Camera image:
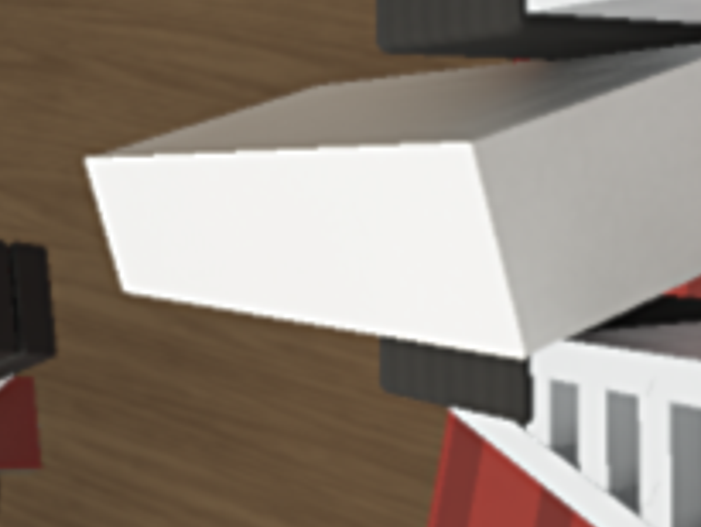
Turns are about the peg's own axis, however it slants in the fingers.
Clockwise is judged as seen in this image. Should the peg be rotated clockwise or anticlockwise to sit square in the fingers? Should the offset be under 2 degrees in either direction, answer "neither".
clockwise
